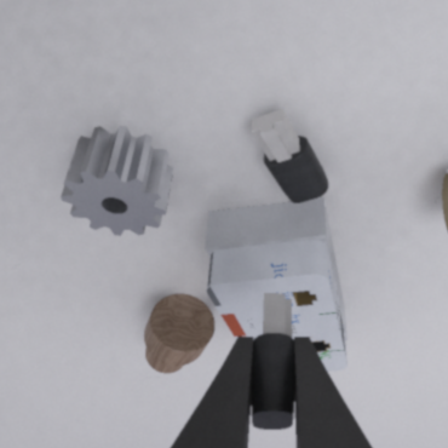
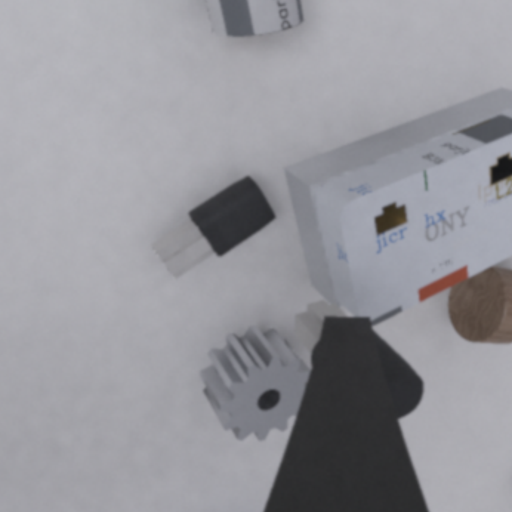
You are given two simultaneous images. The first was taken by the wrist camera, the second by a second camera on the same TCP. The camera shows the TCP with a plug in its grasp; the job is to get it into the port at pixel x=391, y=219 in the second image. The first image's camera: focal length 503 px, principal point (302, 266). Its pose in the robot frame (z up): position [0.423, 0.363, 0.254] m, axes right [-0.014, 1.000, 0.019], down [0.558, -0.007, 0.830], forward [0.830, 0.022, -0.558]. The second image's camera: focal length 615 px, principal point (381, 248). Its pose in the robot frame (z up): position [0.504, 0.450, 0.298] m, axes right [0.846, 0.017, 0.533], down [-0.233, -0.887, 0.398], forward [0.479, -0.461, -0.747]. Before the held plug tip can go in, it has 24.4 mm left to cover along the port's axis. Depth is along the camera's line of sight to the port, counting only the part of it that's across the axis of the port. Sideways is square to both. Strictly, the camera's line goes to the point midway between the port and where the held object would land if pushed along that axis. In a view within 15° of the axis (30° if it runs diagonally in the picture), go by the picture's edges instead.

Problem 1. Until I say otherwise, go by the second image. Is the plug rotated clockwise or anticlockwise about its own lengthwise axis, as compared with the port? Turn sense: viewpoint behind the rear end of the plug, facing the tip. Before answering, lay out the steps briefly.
Across its tip, its midline runs from (295, 324) to (334, 313)
Matched to the port, that would run from (295, 328) to (333, 309)
So it's rolled about 12° clockwise
So: clockwise
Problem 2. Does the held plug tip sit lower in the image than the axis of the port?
yes
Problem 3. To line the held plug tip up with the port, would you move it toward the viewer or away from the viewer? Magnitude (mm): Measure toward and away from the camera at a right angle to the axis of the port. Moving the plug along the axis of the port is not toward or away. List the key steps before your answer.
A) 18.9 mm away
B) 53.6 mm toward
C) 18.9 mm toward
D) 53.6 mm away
The second image: tip at (314, 319), port at (391, 219)
The first image: tip at (274, 302), port at (302, 298)
Let g be the gap along the axis, d the offset away from the second image's camera, and s the offset downward in the second image
s ≈ 36.3 mm
In the second image it looks -2.2 mm out along the axis: 0.65 g + 0.75 d - 0.11 s = -2.2
In the first image it looks -9.2 mm across the axis (right is positive): -0.76 d - 0.65 s = -9.2
Solving: g = 24.6 mm, d = -18.9 mm
So: A
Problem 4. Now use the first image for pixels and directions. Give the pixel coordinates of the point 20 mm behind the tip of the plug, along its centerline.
(273, 360)
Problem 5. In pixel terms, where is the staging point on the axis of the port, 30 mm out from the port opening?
(304, 367)
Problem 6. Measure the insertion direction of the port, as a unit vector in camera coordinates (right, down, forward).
[-0.02, -0.83, 0.56]
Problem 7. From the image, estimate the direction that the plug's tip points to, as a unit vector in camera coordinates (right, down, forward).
[-0.02, -0.83, 0.56]
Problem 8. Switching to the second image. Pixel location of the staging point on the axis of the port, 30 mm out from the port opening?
(448, 258)
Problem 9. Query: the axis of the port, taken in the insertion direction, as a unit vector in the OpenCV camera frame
[-0.53, -0.40, 0.75]
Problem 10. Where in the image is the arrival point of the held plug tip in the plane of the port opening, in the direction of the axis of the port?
(277, 279)
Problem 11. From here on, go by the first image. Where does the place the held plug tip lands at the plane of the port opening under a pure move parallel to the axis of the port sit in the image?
(275, 241)
